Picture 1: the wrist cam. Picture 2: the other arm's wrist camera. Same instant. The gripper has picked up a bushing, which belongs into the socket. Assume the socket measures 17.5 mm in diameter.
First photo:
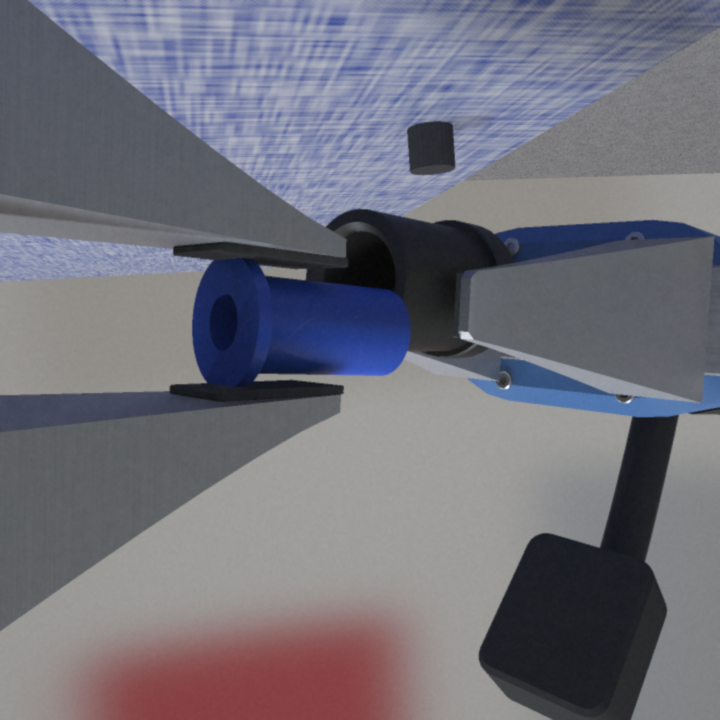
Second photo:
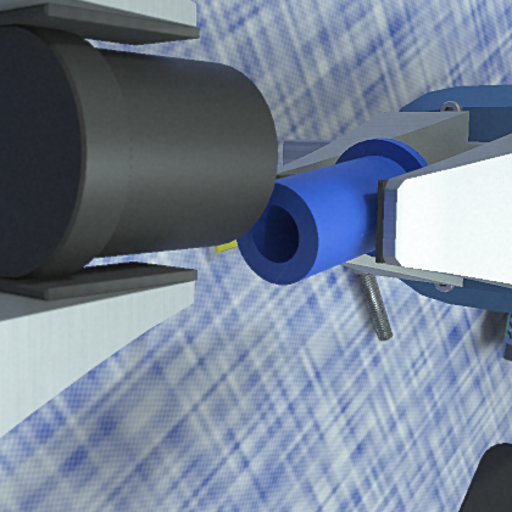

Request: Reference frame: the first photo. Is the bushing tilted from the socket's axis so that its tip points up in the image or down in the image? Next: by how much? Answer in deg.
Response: 1° down

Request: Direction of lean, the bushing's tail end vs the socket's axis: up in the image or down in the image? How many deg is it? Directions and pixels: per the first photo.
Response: 1° up

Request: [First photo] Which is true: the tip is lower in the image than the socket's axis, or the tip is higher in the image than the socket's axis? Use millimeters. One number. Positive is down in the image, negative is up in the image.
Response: 8.6

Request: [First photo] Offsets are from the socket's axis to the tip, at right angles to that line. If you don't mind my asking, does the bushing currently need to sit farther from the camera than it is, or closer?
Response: farther

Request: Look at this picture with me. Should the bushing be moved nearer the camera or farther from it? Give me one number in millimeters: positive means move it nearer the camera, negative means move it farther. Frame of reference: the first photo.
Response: -10.8 mm

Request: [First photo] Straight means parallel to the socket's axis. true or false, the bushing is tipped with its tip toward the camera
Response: true

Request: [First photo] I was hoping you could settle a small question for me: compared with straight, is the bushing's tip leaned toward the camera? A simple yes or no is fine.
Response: Yes

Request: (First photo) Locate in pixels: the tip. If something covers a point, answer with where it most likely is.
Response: (381, 332)

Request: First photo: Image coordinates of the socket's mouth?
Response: (352, 280)

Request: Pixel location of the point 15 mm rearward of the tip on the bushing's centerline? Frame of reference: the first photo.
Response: (305, 327)

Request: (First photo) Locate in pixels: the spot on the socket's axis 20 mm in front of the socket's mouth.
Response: (264, 271)

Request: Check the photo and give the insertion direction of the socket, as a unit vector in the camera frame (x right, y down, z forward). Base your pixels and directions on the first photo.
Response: [0.68, -0.01, 0.73]

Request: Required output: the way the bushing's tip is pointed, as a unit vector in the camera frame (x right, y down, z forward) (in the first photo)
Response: [0.77, 0.03, 0.63]

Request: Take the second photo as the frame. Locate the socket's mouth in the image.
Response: (208, 154)

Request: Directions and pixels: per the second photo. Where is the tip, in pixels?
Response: (275, 234)

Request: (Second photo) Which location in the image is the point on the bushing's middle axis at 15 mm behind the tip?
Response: (336, 213)

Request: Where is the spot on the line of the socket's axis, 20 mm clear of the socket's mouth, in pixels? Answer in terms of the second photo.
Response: (297, 155)

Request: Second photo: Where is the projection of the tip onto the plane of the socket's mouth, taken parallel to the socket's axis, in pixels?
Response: (257, 235)

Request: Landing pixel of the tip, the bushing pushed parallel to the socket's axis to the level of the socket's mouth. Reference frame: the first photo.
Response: (395, 333)
